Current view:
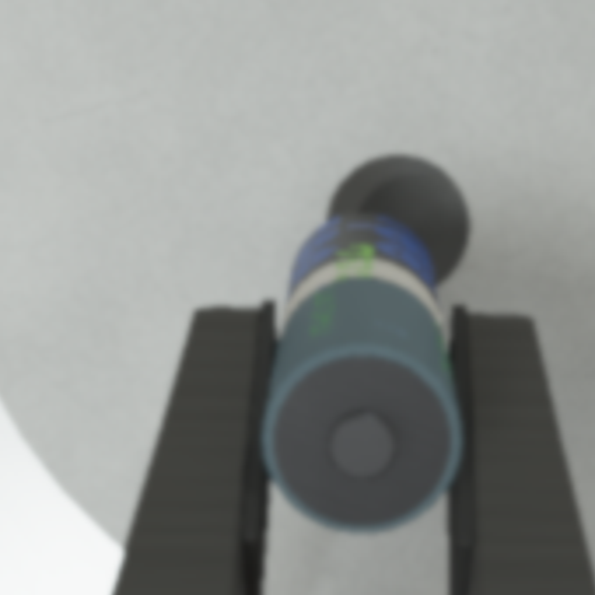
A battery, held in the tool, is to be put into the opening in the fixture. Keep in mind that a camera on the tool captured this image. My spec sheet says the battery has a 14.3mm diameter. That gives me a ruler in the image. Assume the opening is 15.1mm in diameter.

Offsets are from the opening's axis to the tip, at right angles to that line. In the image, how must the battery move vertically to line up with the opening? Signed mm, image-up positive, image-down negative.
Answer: +5.9 mm
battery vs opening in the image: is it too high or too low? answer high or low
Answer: low
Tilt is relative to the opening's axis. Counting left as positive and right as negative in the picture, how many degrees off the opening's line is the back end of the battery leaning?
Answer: -5°
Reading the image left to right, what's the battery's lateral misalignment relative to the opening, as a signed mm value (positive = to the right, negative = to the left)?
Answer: -3.0 mm
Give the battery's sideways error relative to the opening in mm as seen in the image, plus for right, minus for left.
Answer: -3.0 mm
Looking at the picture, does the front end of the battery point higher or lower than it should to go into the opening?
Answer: higher
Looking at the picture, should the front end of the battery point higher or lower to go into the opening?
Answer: lower
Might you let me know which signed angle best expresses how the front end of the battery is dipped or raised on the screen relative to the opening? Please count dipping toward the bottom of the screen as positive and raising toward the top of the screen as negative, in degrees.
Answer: -14°
